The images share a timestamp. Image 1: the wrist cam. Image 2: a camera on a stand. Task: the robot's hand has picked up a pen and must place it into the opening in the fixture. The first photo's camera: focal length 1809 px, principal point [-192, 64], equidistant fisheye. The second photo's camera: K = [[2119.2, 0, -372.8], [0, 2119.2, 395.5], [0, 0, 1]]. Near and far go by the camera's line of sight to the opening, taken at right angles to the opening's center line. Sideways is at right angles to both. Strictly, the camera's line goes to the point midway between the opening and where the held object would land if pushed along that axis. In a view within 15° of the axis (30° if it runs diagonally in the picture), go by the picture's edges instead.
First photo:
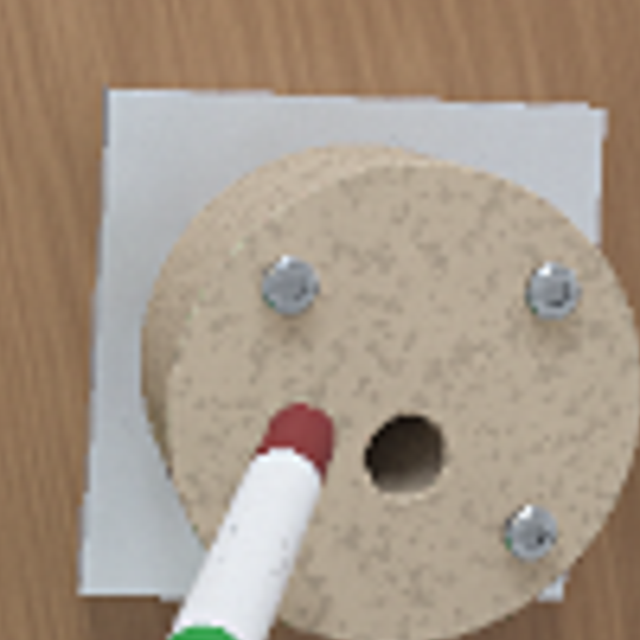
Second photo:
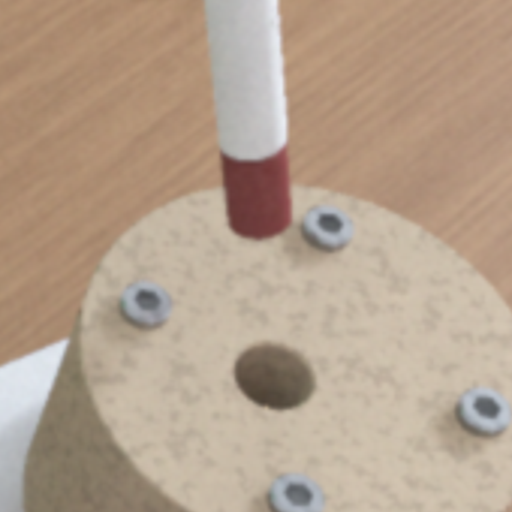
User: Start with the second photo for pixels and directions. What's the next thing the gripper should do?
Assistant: Tilt the pen's back end 21° right, pivoting on its leading end. Move the pen 10 mm right and 13 mm closer to the camera. Then push it straight in.
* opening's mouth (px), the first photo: [406, 457]
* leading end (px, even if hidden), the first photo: [302, 434]
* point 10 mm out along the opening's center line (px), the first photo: [426, 477]
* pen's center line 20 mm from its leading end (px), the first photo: [272, 507]
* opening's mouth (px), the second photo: [273, 375]
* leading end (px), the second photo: [260, 224]
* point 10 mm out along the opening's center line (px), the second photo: [297, 330]
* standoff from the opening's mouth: 11 mm
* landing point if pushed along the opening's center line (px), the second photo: [236, 276]
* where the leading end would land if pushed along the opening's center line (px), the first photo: [286, 413]
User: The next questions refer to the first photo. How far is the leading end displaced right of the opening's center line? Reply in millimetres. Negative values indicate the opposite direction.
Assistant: -15
